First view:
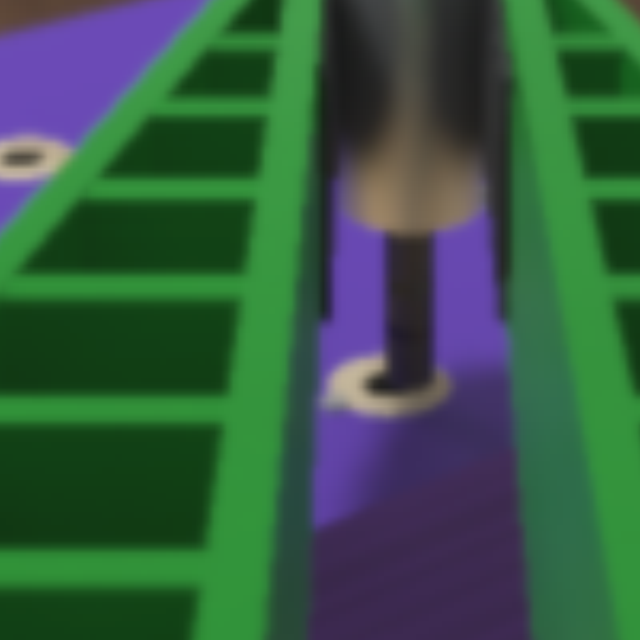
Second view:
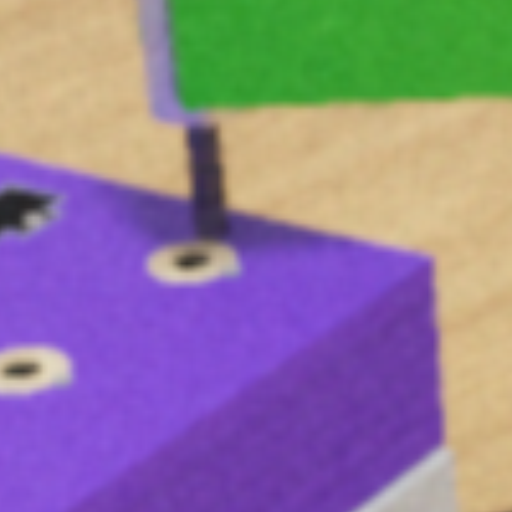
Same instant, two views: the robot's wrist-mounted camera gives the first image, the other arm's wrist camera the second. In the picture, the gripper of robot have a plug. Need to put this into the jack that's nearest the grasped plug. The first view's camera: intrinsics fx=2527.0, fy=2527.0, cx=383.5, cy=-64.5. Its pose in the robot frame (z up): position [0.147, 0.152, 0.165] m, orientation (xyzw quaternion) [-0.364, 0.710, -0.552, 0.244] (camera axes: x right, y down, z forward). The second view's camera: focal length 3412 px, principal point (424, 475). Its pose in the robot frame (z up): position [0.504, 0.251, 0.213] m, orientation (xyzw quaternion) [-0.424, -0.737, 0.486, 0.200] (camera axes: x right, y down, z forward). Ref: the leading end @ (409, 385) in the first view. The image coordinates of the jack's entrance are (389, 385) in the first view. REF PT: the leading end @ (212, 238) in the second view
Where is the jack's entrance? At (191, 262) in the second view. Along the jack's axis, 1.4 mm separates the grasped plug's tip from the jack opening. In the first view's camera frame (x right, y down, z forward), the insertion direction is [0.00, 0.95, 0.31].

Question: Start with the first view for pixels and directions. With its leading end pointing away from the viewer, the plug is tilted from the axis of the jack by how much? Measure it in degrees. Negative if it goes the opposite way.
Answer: 0
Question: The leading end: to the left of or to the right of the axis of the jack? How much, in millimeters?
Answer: 1.4 mm right
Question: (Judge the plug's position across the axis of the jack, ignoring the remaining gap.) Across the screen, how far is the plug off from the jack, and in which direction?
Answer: 1.4 mm to the right
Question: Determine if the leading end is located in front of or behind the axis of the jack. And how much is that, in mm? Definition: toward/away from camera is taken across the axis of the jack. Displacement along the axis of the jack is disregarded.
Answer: 2.6 mm in front
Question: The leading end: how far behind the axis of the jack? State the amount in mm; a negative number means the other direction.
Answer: -2.6
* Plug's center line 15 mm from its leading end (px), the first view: (410, 188)
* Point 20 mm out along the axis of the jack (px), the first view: (389, 124)
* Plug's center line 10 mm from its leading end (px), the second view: (203, 144)
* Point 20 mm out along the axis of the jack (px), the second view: (172, 70)
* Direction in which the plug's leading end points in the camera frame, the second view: [0.06, 0.87, 0.48]
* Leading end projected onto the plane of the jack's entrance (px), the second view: (214, 251)
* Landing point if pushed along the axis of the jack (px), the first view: (409, 403)
